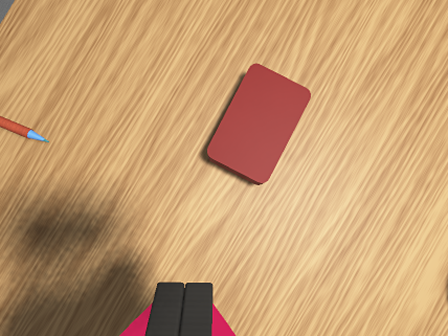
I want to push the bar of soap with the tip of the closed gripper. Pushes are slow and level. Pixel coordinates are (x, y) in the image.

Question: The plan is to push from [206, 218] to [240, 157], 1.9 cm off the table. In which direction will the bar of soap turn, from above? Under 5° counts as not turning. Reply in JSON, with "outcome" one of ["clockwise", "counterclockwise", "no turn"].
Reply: {"outcome": "no turn"}
